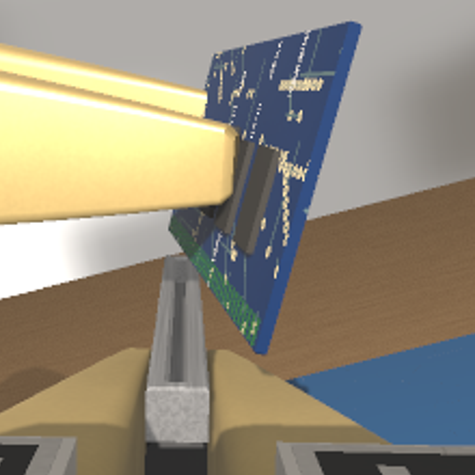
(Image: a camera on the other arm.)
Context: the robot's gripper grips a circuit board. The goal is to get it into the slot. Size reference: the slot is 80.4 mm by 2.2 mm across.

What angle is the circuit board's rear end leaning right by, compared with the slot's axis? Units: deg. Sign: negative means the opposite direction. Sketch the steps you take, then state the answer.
Leading end at [202, 274]
30 mm back along its center line: [247, 105]
If it were straight, that would be at [207, 99]
The difference has a component of 40.8 px right
At about 5.96 px/mm, that's 40.8 / 5.96 = 6.8 mm
Its rear end leans asin(6.8 / 30) = 13° that way, so its leading end points left
Answer: 13
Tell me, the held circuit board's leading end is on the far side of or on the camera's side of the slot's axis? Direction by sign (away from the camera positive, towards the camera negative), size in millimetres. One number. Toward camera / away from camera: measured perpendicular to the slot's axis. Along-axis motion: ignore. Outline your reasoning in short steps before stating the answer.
Leading end at [202, 274], slot at [180, 300]
Gap along the axis ≈ 5.5 mm
Pushed straight in, it lands at [201, 304]
Its miss has a component of 3.9 px towards the camera
Scale that way ≈ 1.41 px/mm
Offset = 3.9 / 1.41 = 2.8 mm
Answer: -2.8
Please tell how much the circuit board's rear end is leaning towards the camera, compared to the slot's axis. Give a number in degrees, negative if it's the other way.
0
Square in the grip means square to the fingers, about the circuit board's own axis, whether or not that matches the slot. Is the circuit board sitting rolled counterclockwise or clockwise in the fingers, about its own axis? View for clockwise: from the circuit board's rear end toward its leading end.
counterclockwise
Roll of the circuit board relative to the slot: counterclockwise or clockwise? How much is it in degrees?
counterclockwise, 9°
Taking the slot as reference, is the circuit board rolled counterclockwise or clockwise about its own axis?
counterclockwise
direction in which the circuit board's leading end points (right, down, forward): [-0.25, 0.95, 0.16]
